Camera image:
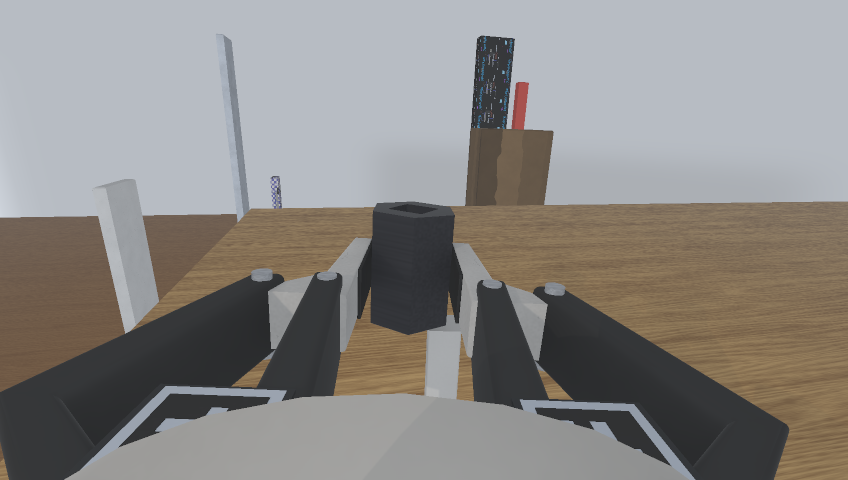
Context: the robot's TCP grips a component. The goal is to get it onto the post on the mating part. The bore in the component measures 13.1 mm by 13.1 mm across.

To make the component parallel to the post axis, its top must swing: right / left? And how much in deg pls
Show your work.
Bottom at [408, 314]
30 mm back along its center line: [412, 236]
If it were straight, that would be at [410, 237]
The difference has a component of 2.0 px right
At about 2.87 px/mm, that's 2.0 / 2.87 = 0.7 mm
Its top leans asin(0.7 / 30) = 1° that way, so its bottom points left
Answer: left, 1°
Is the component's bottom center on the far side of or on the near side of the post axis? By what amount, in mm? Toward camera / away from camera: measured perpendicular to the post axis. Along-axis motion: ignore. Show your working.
Bottom at [408, 314], post at [444, 322]
Gap along the axis ≈ 7.3 mm
Pushed straight on, it lands at [407, 332]
Its miss has a component of 10.9 px to the near side
Scale that way ≈ 1.34 px/mm
Offset = 10.9 / 1.34 = 8.1 mm
Answer: near side, 8.1 mm
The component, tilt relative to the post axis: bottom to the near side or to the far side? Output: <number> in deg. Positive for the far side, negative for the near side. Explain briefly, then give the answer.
If it were straight, the component would be seen about 61° from end-on
It's seen about 64° from end-on
Its top leans 64 - 61 = 3° to the far side, so its bottom points to the near side
Answer: -3
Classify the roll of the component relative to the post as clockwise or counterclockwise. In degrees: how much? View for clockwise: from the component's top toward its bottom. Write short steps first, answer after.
Across its bottom, its midline runs from [376, 305] to [443, 325]
Matched to the post, that would run from [369, 312] to [447, 316]
So it's rolled about 29° clockwise
Answer: clockwise, 29°
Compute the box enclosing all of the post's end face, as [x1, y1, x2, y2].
[427, 314, 461, 331]
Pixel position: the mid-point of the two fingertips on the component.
[411, 260]
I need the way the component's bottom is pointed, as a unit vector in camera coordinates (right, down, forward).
[-0.06, 0.96, 0.26]
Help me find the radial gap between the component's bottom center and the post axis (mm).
16.0 mm
